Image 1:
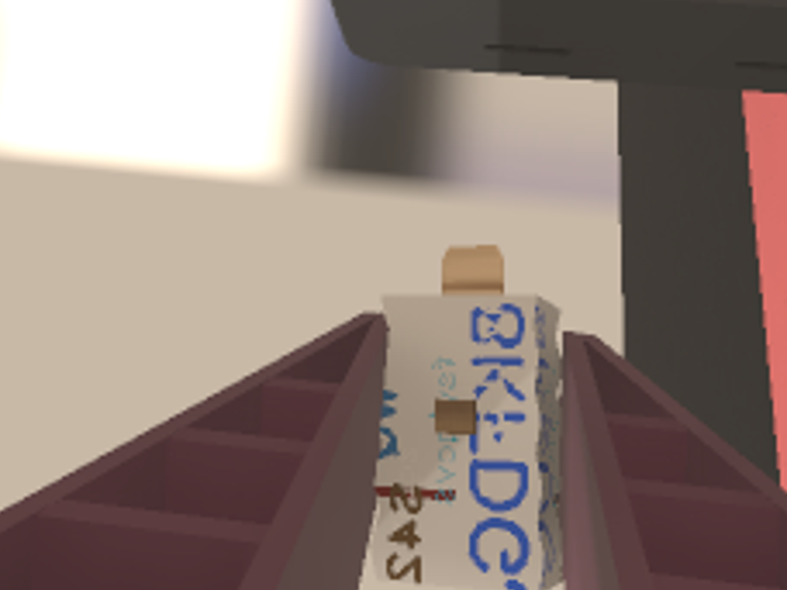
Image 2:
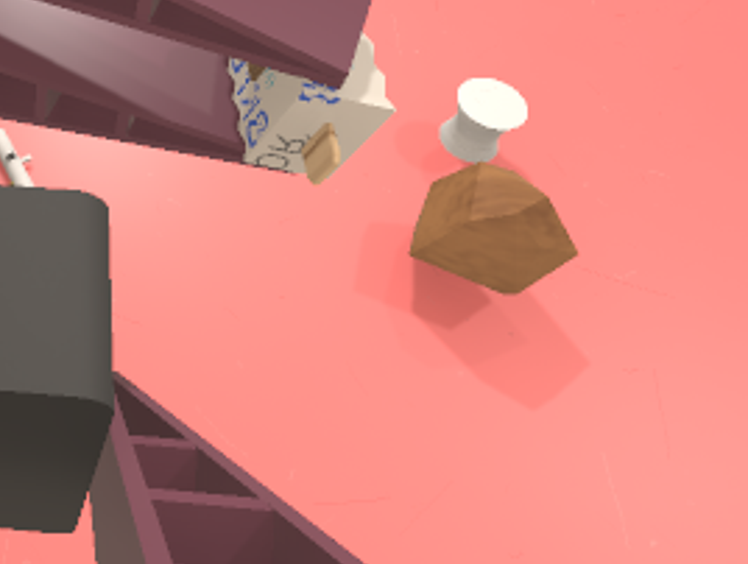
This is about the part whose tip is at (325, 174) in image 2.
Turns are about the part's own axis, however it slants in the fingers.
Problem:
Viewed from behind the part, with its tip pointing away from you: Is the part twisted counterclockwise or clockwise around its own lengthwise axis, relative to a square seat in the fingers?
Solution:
Counterclockwise
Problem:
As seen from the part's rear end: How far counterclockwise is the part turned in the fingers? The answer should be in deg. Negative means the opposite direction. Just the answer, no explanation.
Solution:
14.5
